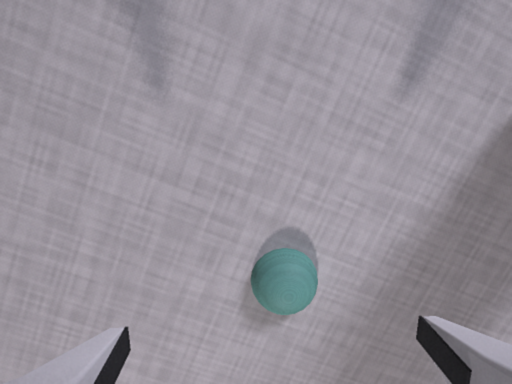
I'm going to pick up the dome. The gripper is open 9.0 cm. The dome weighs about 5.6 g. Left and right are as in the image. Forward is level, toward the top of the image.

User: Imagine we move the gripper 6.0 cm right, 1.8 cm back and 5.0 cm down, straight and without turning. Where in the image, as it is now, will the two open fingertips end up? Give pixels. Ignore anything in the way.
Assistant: (294, 297) and (474, 291)

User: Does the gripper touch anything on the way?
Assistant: Yes.

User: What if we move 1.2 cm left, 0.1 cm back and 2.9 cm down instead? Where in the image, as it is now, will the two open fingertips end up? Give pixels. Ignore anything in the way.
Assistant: (125, 291) and (349, 284)

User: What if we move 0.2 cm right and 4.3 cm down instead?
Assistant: (168, 271) and (370, 265)

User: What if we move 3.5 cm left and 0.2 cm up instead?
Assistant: (7, 346) and (310, 334)

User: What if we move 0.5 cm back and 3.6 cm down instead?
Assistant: (160, 290) and (370, 284)

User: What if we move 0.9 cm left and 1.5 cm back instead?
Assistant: (104, 381) and (384, 369)

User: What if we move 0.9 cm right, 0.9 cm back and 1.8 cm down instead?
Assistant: (174, 326) and (412, 317)

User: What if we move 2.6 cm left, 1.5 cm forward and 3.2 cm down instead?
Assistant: (86, 251) and (315, 245)
